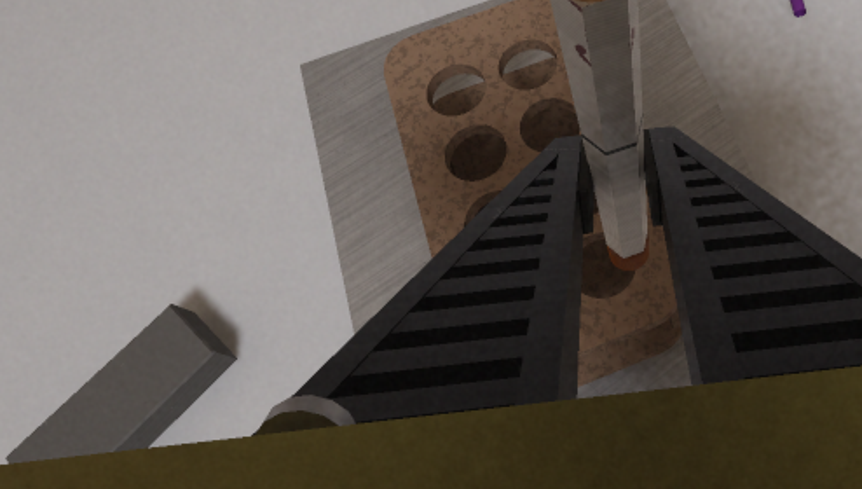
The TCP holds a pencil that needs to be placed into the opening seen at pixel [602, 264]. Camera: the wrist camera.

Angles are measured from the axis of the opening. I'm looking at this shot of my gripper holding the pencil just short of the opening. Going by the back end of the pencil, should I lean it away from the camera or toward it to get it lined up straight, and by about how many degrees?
Away from the camera, 4°
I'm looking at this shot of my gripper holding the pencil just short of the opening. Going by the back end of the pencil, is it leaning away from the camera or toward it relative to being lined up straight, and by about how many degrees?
Toward the camera, 4°
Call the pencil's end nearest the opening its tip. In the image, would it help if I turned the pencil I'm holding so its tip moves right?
Yes
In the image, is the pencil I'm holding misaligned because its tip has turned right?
No
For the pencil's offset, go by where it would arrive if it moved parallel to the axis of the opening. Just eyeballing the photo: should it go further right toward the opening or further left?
It should go further left.
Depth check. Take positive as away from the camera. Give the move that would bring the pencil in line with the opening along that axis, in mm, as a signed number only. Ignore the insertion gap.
+4.2
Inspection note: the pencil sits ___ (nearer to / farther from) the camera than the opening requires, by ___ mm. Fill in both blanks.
Nearer to, 4.2 mm
